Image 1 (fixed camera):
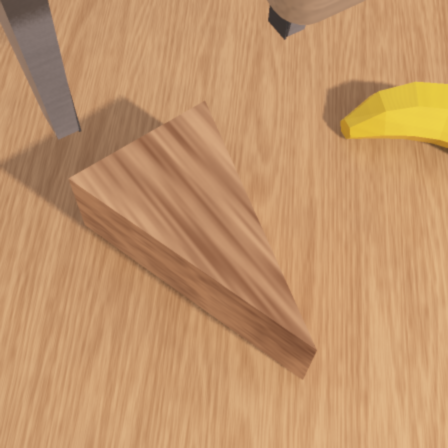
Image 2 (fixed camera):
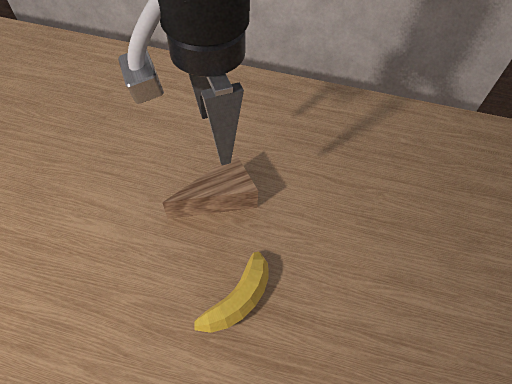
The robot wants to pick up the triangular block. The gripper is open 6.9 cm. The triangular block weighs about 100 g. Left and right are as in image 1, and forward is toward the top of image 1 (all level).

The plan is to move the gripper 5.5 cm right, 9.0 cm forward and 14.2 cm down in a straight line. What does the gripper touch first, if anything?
The triangular block
